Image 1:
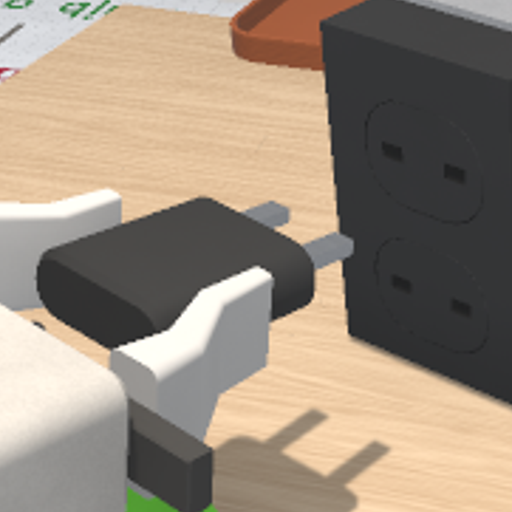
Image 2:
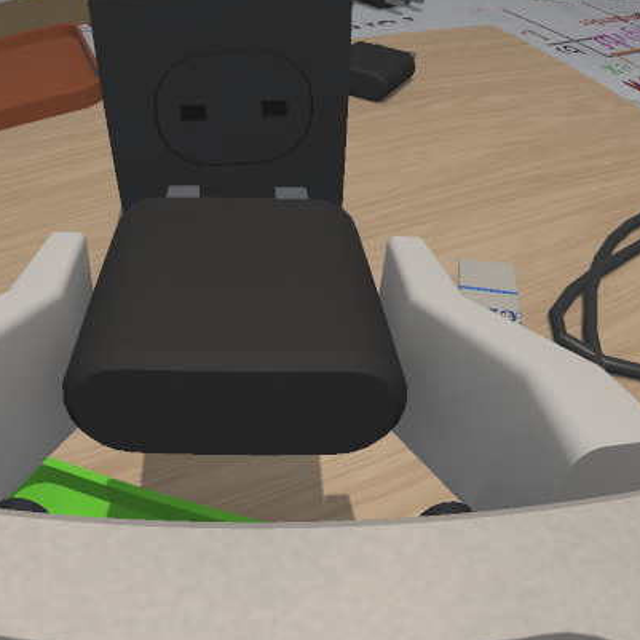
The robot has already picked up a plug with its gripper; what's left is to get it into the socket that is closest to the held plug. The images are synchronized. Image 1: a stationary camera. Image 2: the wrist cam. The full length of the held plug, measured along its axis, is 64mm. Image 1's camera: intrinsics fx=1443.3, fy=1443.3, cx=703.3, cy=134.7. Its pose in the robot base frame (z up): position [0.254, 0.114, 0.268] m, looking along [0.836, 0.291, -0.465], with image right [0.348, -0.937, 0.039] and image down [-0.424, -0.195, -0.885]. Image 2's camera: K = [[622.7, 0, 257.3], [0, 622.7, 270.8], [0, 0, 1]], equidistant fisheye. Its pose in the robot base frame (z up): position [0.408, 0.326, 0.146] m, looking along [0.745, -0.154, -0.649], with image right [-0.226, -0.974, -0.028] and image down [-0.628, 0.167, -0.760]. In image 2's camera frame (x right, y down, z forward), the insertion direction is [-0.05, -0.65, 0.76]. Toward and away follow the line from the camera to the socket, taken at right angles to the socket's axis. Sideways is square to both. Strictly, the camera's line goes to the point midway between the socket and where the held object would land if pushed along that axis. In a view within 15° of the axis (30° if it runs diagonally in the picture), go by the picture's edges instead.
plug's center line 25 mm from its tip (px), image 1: x=235, y=257
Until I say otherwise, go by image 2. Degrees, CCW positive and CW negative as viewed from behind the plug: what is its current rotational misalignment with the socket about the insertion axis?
-4°
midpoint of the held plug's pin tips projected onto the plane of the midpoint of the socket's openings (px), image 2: x=233, y=107
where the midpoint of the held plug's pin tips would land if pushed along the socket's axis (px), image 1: x=422, y=160
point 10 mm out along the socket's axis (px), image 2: x=234, y=127
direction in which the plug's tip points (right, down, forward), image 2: [-0.02, -0.53, 0.85]
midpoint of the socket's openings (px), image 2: x=233, y=110
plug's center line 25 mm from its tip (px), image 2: x=236, y=255
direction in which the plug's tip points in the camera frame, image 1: [0.52, -0.24, 0.82]
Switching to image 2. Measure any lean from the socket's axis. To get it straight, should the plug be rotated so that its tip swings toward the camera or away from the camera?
Toward the camera
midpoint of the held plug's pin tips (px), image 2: x=237, y=194
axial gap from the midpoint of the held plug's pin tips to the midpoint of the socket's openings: 42.1 mm
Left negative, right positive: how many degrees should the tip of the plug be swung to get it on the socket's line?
-2°
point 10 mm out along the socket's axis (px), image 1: x=398, y=178
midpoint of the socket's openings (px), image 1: x=423, y=163
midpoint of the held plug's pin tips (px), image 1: x=313, y=226
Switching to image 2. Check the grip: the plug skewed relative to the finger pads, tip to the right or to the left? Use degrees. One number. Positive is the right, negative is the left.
0
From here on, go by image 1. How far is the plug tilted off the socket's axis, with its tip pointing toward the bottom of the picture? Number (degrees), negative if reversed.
+7
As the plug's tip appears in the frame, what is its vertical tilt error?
Tip tilted down
